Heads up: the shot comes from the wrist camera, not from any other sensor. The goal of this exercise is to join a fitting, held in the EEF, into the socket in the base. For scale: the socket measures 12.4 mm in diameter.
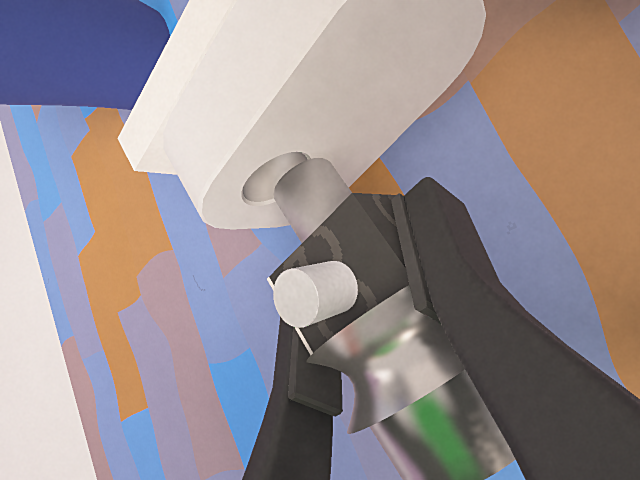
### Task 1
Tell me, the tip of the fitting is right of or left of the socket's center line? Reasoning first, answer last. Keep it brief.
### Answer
Tip at (302, 180), socket at (277, 180)
Gap along the axis ≈ 0.2 mm
Pushed straight in, it lands at (301, 179)
Its miss has a component of 20.3 px right
Scale that way ≈ 5.77 px/mm
Offset = 20.3 / 5.77 = 3.5 mm
So: Right
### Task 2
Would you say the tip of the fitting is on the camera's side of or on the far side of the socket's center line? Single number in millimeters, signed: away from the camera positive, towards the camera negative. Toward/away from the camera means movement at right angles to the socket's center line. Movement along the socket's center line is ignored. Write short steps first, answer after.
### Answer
Tip at (302, 180), socket at (277, 180)
Gap along the axis ≈ 0.2 mm
Pushed straight in, it lands at (301, 179)
Its miss has a component of 12.6 px away from the camera
Scale that way ≈ 2.74 px/mm
Offset = 12.6 / 2.74 = 4.6 mm
So: 4.6
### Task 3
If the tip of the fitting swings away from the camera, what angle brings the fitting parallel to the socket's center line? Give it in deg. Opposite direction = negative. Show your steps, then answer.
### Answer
If it were straight, the fitting would be seen about 63° from end-on
It's seen about 63° from end-on
Its tail end leans 63 - 63 = 0°
So: 0
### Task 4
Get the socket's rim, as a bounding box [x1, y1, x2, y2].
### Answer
[244, 154, 309, 204]
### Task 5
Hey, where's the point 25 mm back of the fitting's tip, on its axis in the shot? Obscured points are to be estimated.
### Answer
(380, 297)
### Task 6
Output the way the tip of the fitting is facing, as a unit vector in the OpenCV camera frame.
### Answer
[-0.52, -0.80, 0.30]
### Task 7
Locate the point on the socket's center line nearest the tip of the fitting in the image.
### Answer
(278, 181)
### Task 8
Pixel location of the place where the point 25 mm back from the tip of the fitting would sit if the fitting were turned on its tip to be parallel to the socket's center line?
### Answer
(380, 297)
